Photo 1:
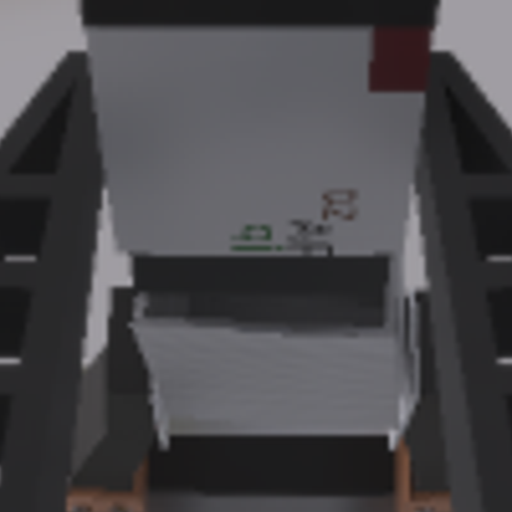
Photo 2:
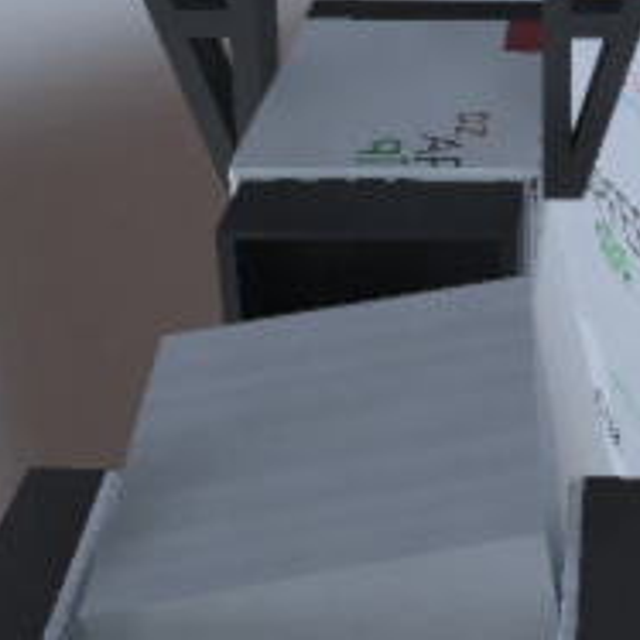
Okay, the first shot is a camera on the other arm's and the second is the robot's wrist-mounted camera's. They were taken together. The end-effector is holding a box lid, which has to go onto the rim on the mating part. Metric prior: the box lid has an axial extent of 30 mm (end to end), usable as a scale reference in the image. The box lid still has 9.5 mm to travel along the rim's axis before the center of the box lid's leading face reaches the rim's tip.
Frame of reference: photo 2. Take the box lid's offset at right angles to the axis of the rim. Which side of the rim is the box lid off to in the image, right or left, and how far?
Right, 2.0 mm

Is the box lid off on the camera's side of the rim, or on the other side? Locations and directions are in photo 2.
the other side

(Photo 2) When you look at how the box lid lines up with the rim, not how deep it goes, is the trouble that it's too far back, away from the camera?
Yes

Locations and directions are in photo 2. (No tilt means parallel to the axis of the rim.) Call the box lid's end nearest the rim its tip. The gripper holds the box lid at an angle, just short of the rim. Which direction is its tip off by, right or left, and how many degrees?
Left, 7 degrees

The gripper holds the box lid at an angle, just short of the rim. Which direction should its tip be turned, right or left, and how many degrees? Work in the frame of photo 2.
Right, 7 degrees

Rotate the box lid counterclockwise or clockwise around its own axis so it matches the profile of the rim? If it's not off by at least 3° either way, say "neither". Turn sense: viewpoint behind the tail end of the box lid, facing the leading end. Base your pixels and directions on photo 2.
Clockwise

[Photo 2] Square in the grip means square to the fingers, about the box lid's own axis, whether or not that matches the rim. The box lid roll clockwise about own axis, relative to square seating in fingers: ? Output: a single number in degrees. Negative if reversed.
-7

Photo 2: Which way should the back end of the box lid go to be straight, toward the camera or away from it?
Toward the camera, by 2°.
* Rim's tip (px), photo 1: (260, 242)
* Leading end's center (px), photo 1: (269, 267)
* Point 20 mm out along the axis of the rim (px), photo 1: (260, 325)
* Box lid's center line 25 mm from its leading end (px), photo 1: (285, 351)
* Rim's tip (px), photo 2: (369, 298)
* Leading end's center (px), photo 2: (366, 382)
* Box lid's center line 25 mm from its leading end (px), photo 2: (345, 609)
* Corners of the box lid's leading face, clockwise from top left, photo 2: (163, 333), (529, 273), (554, 428), (210, 488)
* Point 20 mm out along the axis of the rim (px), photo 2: (330, 437)
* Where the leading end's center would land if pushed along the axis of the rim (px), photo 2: (383, 320)
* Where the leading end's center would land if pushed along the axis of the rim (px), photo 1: (269, 225)
